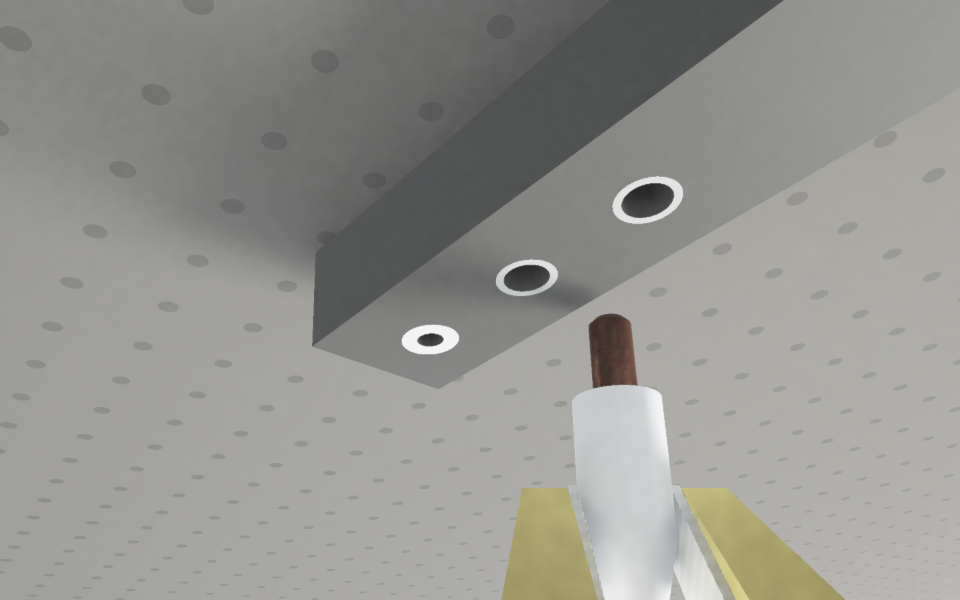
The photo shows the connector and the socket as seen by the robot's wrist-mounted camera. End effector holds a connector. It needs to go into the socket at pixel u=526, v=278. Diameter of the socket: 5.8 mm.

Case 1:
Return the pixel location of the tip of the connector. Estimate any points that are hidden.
(609, 320)
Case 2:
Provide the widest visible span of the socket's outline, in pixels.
47 px
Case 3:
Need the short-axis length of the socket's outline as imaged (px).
27 px
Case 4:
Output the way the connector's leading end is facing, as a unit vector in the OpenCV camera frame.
[0.00, -0.89, 0.46]
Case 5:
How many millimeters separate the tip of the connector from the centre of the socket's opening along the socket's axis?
2.3 mm
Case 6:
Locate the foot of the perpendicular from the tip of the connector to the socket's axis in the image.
(529, 293)
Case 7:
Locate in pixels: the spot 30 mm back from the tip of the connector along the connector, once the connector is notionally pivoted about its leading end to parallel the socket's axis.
(662, 556)
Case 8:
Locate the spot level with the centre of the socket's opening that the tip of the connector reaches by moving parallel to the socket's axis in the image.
(605, 305)
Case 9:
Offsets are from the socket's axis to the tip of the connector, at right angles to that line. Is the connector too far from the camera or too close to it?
Too far from the camera, by 9.7 mm.
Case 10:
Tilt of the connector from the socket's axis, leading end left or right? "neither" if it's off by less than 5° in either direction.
right
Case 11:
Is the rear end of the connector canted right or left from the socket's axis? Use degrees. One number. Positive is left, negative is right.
6
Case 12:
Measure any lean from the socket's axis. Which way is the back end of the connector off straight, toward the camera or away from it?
Away from the camera, by 5°.
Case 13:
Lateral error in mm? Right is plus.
9.1 mm
